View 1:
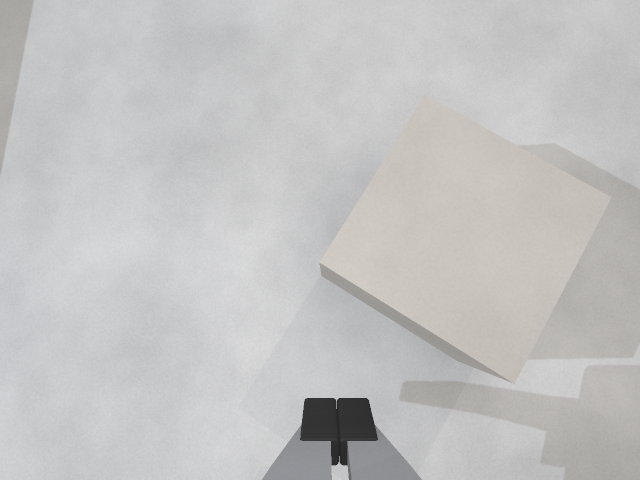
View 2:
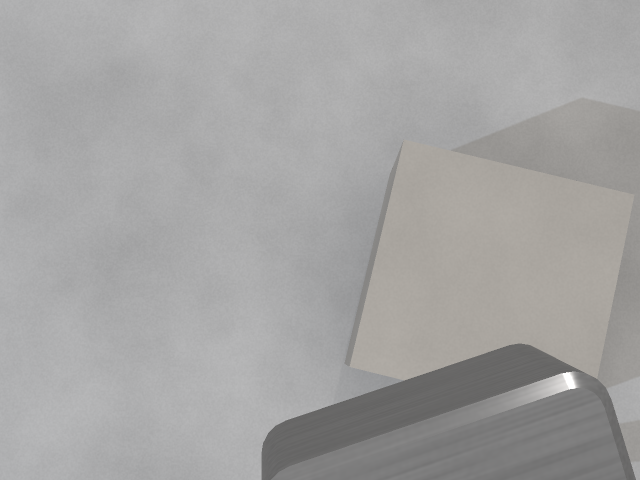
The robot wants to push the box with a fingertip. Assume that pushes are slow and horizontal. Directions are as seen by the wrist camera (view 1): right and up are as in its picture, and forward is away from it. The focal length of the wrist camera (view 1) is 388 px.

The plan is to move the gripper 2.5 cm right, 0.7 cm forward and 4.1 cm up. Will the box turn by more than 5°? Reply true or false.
false
